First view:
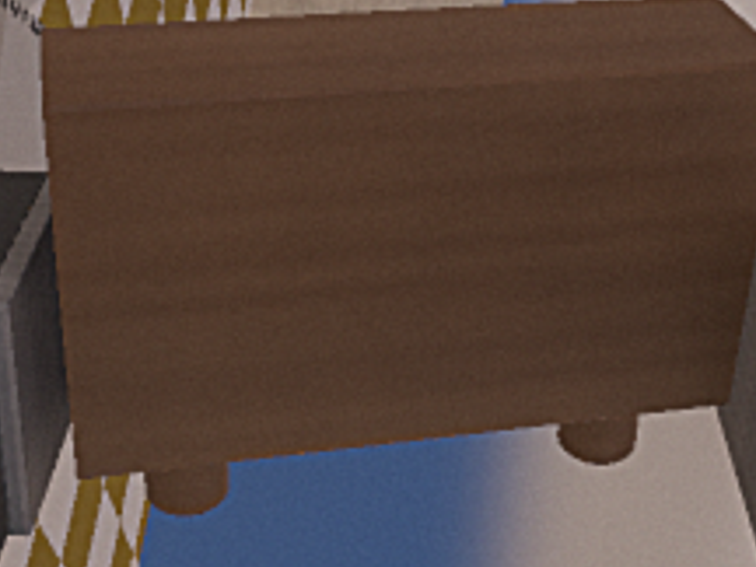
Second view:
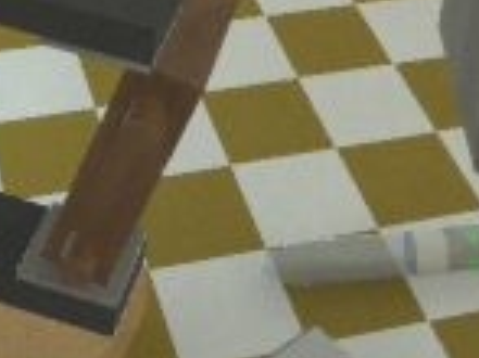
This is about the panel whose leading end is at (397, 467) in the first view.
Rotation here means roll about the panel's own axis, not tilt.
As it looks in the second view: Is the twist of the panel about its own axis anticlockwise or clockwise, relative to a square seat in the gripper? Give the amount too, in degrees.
Clockwise, 14 degrees
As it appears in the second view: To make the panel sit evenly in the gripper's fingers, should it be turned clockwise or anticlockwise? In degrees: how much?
Anticlockwise, 14 degrees
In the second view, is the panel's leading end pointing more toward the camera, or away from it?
Toward
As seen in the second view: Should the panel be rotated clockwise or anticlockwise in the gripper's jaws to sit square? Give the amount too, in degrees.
Anticlockwise, 14 degrees
